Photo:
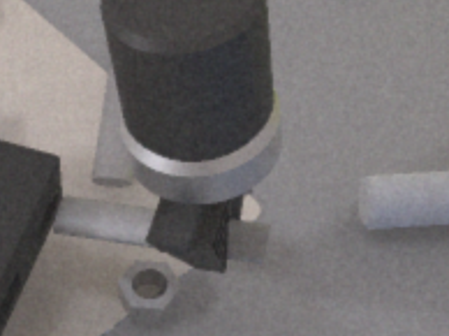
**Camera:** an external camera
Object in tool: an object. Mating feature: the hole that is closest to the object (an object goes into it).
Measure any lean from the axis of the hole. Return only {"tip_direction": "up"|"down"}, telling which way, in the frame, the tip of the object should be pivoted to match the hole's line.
{"tip_direction": "up"}
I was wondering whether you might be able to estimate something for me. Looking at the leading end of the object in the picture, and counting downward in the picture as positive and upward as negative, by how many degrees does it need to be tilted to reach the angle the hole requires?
-7.2°
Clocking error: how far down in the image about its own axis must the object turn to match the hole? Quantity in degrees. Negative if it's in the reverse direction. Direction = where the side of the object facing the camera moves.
-2.5
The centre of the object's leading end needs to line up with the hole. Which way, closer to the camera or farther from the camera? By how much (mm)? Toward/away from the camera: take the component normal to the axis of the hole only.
Can't tell exactly from this view: probably between 17.0 mm closer and 1.0 mm farther. I'd look again from closer, or from another side.
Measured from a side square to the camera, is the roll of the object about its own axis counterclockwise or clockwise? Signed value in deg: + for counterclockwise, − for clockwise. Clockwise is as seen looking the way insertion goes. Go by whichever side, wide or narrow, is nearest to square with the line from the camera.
-32.8
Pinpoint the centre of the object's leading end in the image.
(59, 214)
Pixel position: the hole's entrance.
(47, 216)
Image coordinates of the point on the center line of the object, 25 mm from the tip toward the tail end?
(112, 221)
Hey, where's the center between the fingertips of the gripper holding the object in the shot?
(218, 247)
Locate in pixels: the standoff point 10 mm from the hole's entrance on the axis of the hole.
(68, 222)
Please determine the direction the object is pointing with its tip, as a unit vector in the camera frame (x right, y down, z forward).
[-0.96, -0.15, 0.22]
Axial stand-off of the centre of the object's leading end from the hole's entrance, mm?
3.4 mm
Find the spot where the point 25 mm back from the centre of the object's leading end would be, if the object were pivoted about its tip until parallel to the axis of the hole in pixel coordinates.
(110, 228)
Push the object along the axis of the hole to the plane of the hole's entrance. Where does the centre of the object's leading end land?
(52, 212)
